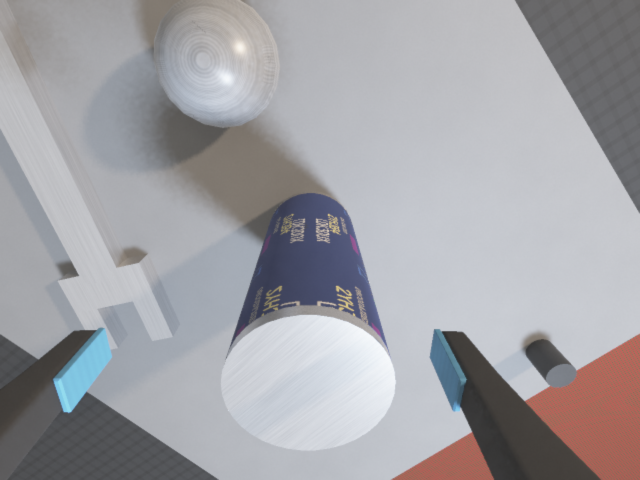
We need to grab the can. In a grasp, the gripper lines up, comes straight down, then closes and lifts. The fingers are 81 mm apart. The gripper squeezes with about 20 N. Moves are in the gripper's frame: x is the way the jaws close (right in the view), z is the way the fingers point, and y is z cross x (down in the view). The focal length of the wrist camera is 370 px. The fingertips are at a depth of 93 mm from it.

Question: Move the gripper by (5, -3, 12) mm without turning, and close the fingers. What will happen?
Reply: A finger catches its edge, and pushes it aside.

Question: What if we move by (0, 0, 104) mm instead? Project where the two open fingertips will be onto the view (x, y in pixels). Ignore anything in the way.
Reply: (213, 213) and (371, 214)

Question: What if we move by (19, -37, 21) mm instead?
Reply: (193, 178) and (495, 182)

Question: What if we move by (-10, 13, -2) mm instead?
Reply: (75, 389) and (389, 389)

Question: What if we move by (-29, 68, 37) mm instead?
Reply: (117, 420) and (314, 420)

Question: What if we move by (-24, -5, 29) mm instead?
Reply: (76, 271) and (333, 272)

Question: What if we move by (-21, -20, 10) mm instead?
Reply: (32, 251) and (349, 253)
